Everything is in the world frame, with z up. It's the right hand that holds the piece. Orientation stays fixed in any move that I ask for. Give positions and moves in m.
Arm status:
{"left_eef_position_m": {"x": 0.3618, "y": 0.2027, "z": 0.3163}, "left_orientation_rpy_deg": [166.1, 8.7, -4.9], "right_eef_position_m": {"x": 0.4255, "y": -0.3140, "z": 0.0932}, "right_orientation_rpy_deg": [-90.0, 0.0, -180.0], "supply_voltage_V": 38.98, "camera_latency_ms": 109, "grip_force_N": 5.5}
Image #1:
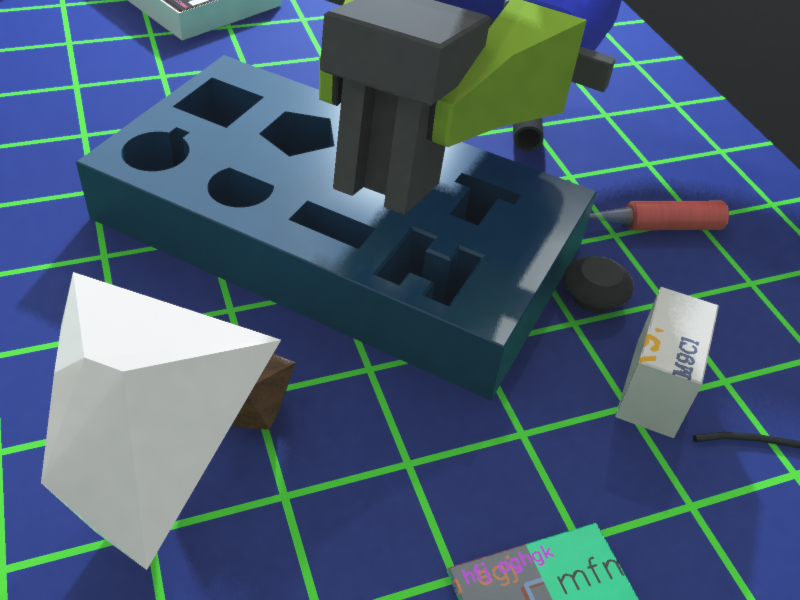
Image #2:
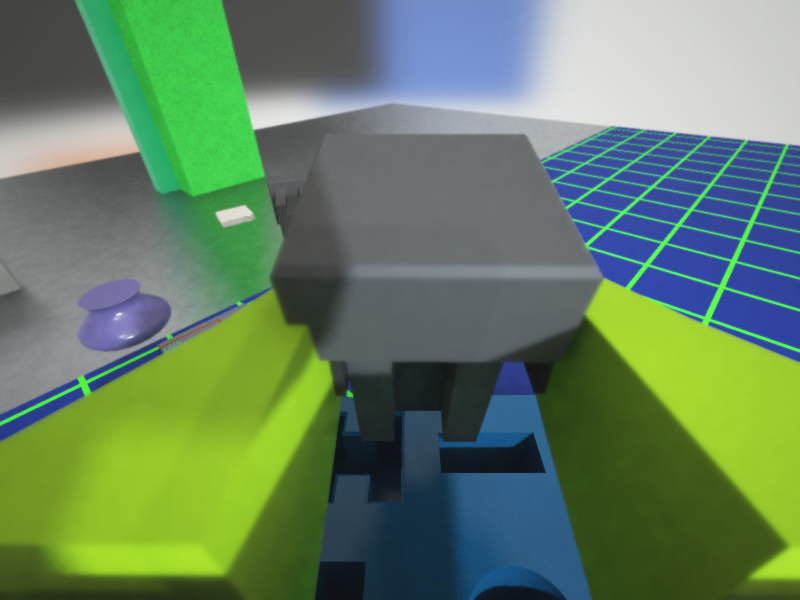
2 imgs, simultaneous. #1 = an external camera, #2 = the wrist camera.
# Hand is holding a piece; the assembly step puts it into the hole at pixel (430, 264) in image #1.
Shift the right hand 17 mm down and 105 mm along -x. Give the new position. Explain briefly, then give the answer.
Now at {"x": 0.4255, "y": -0.3140, "z": 0.0932}
Move by {"x": -0.1050, "y": 0.0000, "z": -0.0170}
x: 0.4255 - 0.1050 = 0.3205
y: -0.3140 + 0.0000 = -0.3140
z: 0.0932 - 0.0170 = 0.0762
So: {"x": 0.3205, "y": -0.3140, "z": 0.0762}
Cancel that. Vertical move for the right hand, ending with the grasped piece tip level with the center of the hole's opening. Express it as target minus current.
{"x": 0.0000, "y": 0.0000, "z": -0.0281}
